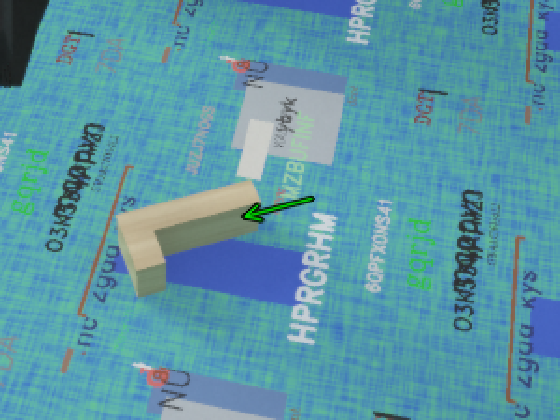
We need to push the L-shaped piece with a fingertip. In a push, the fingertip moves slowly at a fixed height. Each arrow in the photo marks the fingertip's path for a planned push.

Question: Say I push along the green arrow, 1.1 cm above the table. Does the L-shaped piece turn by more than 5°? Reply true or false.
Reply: false

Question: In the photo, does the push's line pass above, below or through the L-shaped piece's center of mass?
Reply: Through it

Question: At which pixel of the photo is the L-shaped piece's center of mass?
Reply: (179, 232)

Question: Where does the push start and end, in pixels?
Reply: From (311, 198) to (245, 216)
